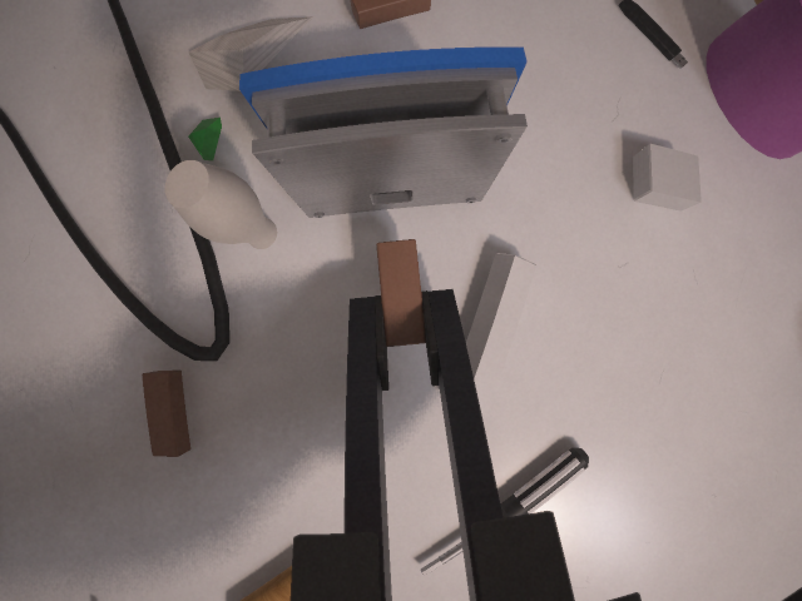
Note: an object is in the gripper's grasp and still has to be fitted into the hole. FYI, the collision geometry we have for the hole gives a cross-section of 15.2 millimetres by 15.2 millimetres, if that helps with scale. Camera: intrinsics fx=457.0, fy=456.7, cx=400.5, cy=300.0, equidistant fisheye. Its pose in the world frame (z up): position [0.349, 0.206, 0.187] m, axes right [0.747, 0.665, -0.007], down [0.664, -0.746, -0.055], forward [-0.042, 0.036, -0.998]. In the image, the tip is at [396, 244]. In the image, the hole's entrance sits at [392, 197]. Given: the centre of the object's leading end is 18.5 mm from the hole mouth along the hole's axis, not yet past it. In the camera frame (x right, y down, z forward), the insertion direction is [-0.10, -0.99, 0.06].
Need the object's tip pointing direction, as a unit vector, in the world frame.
[-0.74, 0.68, 0.00]

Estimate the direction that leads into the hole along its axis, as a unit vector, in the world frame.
[-0.73, 0.68, 0.00]

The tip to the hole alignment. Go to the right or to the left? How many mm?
0.1 mm right

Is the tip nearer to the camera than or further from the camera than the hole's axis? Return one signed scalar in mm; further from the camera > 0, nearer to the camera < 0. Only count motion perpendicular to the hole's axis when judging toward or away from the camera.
-3.2

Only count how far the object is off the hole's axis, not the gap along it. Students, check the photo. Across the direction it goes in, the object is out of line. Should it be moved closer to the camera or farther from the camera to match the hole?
Farther

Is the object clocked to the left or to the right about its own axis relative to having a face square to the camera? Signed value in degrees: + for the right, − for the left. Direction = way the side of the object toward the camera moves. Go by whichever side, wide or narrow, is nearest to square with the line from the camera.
0

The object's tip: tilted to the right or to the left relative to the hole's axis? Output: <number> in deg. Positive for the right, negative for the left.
0

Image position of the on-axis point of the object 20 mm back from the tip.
[401, 298]

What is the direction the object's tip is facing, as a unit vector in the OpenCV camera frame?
[-0.10, -0.99, 0.06]

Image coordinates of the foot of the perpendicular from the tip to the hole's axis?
[396, 245]

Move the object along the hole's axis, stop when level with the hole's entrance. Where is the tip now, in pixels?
[391, 195]

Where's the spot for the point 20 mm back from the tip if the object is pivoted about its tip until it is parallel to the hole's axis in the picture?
[401, 298]
